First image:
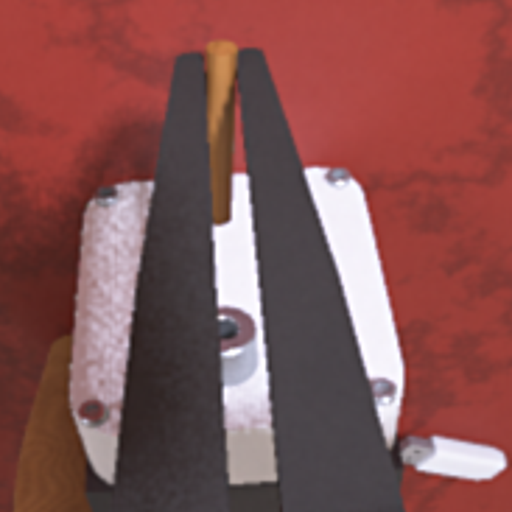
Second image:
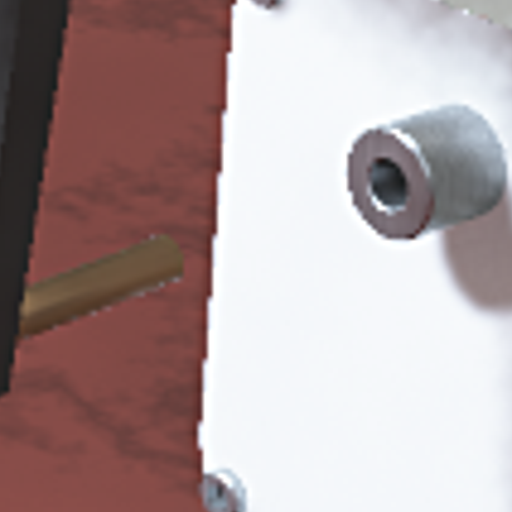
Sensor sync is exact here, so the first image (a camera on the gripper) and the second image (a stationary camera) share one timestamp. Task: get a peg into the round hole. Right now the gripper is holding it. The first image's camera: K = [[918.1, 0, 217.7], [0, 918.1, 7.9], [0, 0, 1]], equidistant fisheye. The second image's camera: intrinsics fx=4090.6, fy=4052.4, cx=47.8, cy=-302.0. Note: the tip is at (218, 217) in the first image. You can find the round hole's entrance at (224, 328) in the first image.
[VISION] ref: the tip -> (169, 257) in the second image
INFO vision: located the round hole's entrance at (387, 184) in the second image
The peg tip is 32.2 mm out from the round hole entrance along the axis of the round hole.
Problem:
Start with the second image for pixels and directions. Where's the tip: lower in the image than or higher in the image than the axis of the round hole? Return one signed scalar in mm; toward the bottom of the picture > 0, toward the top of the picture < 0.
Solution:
0.2
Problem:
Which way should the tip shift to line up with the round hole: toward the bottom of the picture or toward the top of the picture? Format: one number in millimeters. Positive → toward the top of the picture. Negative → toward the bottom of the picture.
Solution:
0.2
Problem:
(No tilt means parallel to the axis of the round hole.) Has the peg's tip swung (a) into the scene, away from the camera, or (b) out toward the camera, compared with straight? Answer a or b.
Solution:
b
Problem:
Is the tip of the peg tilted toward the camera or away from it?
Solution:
toward
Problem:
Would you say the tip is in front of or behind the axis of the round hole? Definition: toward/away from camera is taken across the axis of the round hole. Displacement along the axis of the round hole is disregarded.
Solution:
Behind
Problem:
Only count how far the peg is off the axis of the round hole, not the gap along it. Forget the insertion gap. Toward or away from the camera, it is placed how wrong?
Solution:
Too far away from the camera
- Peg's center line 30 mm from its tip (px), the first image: (221, 74)
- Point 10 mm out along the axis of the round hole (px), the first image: (221, 298)
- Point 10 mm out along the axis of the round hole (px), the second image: (323, 205)
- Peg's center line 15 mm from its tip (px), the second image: (54, 301)
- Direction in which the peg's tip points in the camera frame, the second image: [0.79, -0.22, 0.57]
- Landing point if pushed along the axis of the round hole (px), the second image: (381, 188)
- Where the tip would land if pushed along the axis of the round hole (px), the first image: (228, 325)
